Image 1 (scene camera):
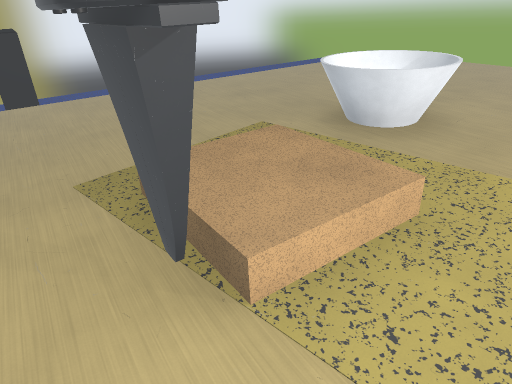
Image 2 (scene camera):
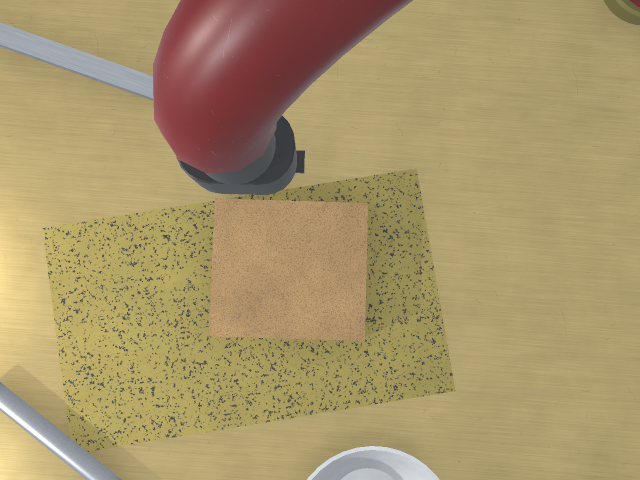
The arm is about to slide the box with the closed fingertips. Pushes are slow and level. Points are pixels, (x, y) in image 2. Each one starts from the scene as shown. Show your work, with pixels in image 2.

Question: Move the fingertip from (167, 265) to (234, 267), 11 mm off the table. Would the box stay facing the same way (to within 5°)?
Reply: Center of mass: (289, 269)
Looking along the push, its line passes 1 mm left of the center of mass.
That leaves almost no lever to turn it.
Answer: Yes

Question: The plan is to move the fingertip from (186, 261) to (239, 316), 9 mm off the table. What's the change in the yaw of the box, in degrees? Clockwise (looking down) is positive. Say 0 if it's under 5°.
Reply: Center of mass: (289, 269)
Looking along the push, its line passes 70 mm right of the center of mass.
Pushing on the right turns it counterclockwise.
Answer: -24

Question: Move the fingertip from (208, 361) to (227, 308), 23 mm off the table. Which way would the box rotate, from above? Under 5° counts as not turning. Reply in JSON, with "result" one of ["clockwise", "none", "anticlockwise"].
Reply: Center of mass: (289, 269)
Looking along the push, its line passes 45 mm left of the center of mass.
Pushing on the left turns it clockwise.
Answer: {"result": "clockwise"}

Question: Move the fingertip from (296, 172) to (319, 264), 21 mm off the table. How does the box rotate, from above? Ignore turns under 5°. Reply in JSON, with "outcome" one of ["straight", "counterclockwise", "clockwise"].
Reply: Center of mass: (289, 269)
Looking along the push, its line passes 30 mm left of the center of mass.
Pushing on the left turns it clockwise.
Answer: {"outcome": "clockwise"}

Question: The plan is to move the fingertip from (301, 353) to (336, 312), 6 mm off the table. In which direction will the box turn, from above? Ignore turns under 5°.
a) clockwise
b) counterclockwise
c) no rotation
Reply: Center of mass: (289, 269)
Looking along the push, its line passes 64 mm right of the center of mass.
Pushing on the right turns it counterclockwise.
Answer: b
